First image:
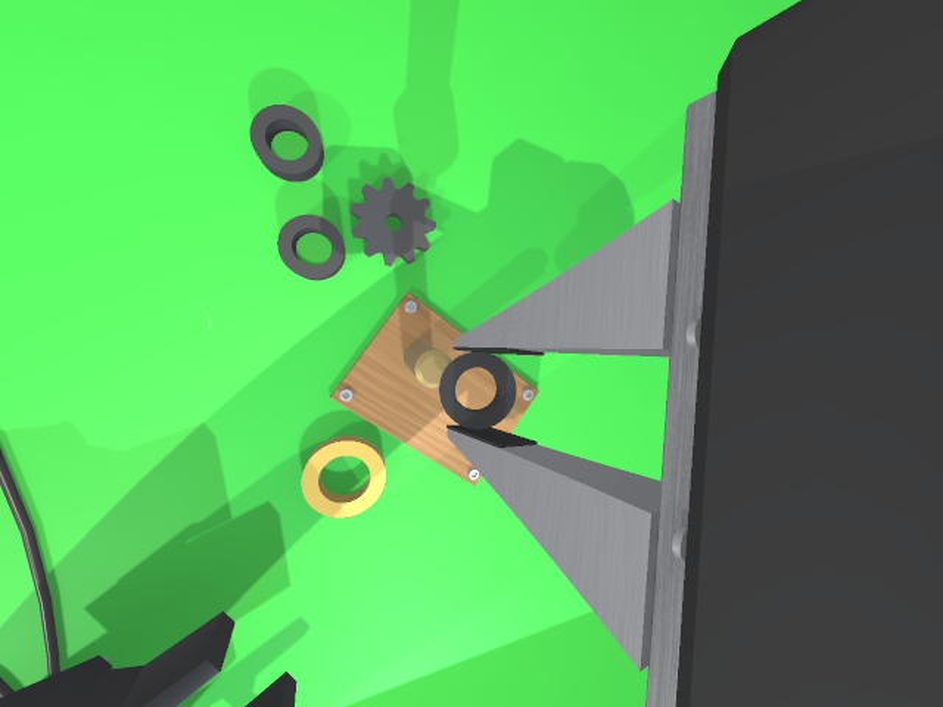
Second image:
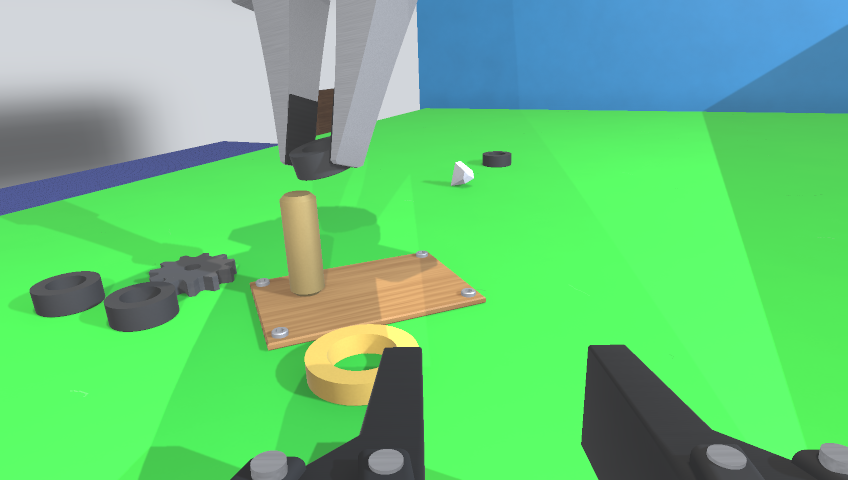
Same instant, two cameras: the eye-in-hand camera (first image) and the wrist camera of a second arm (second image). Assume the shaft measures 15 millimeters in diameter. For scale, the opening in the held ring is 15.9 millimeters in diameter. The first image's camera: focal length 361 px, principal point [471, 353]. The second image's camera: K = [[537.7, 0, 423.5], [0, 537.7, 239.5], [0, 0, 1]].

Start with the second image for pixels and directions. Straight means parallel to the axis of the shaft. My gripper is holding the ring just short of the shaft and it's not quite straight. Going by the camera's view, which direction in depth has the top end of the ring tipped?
Toward the camera

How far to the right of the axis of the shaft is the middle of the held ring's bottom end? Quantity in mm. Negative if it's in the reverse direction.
13.6

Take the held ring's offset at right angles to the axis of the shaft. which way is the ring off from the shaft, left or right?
right

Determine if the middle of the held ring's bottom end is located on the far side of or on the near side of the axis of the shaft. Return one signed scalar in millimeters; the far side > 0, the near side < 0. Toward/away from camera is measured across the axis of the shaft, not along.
5.7

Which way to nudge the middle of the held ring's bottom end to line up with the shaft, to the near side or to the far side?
Near side

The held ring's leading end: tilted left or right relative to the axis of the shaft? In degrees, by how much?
Right, 13°

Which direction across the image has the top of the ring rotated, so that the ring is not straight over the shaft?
Left
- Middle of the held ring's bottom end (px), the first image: [475, 388]
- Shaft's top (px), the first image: [435, 369]
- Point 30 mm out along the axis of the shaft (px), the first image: [454, 384]
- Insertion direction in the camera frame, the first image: [-0.29, -0.11, 0.95]
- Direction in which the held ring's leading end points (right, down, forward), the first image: [-0.09, 0.02, 1.00]
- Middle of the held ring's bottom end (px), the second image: [327, 168]
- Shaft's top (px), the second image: [297, 193]
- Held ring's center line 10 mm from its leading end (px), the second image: [320, 146]
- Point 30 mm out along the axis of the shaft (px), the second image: [289, 120]
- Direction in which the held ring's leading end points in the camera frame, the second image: [0.24, 0.88, 0.42]
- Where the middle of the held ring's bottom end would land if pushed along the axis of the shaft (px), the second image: [329, 187]
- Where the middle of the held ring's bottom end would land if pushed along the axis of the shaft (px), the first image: [468, 383]

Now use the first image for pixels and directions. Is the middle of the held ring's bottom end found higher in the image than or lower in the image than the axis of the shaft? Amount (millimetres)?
Lower, 6.2 mm

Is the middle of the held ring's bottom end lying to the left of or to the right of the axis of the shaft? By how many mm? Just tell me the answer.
Right, 13.4 mm
